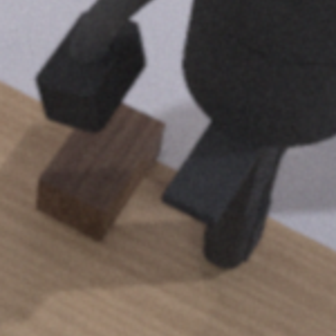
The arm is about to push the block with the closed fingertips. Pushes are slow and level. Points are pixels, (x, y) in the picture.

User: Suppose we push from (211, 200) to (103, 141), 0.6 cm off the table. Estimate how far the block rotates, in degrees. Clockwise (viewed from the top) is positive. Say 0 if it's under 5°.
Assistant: -47
